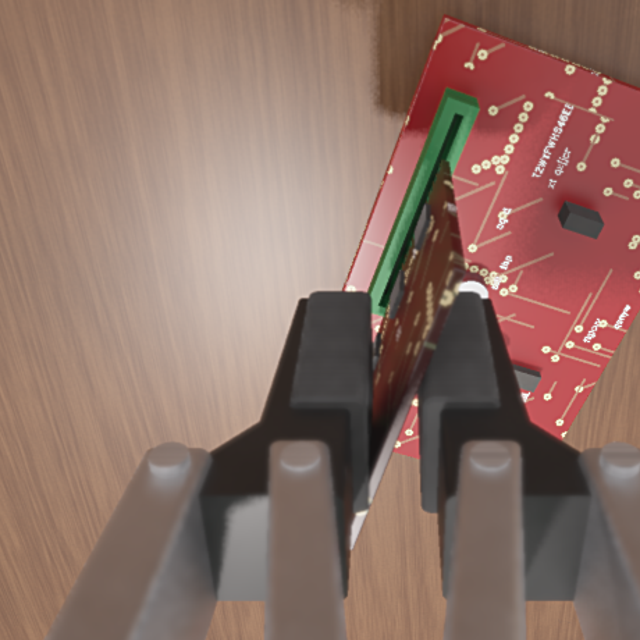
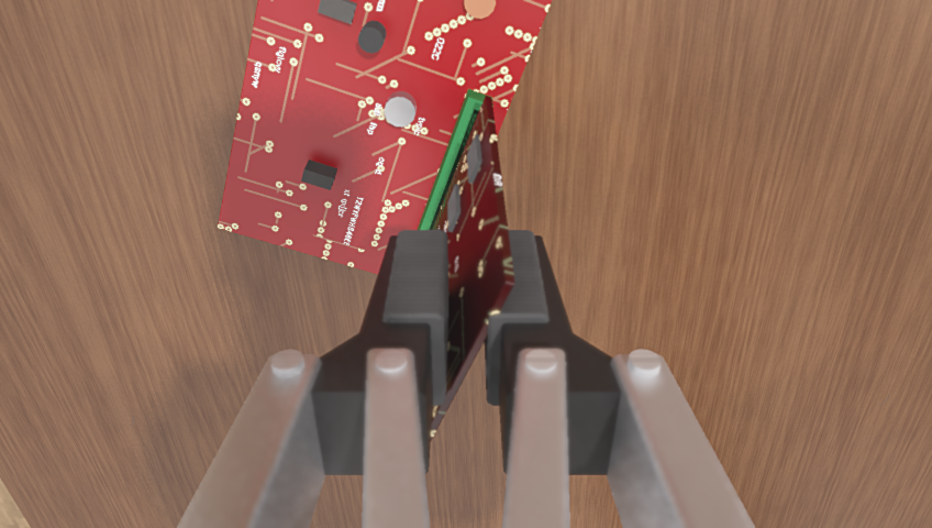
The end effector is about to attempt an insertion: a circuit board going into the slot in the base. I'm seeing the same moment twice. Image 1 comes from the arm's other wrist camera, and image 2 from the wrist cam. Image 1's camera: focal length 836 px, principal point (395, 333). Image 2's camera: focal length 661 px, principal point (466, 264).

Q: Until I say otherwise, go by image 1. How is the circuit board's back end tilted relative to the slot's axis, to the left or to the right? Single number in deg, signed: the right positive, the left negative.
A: -1
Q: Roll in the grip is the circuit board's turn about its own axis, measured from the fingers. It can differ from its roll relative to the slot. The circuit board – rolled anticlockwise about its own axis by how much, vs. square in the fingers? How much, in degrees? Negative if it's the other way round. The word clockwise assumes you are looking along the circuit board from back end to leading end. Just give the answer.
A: -19
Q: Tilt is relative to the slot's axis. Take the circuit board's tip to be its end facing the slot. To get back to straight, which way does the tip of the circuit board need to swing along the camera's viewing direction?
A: Toward the camera
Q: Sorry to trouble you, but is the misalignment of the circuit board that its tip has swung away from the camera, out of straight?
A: Yes
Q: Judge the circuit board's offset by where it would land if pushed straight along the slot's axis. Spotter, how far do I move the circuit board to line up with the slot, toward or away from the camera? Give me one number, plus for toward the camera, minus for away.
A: +7.2 mm
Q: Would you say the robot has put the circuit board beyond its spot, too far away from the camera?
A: Yes
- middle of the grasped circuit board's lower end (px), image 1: (406, 265)
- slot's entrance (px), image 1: (418, 217)
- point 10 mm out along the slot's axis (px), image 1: (419, 238)
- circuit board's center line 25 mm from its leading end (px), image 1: (404, 311)
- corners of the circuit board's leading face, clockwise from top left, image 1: (441, 160), (448, 163), (374, 359), (367, 356)
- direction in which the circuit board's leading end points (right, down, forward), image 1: [0.03, -0.40, 0.91]
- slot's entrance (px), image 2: (448, 188)
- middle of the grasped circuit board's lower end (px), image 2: (456, 175)
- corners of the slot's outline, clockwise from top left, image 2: (474, 109), (481, 111), (425, 258), (418, 256)
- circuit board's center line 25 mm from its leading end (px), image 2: (458, 236)
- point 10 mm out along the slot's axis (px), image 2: (447, 206)
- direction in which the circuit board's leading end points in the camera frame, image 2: [-0.03, -0.65, 0.76]
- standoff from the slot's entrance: 7.5 mm
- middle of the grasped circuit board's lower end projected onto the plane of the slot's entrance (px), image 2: (457, 163)
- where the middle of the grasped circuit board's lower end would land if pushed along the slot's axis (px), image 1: (406, 248)
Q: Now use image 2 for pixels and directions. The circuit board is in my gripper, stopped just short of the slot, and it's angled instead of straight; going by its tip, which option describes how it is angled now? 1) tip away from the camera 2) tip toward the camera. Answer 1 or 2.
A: 2
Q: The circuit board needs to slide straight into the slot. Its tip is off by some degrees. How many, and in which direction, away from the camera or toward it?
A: 8 degrees, toward the camera.
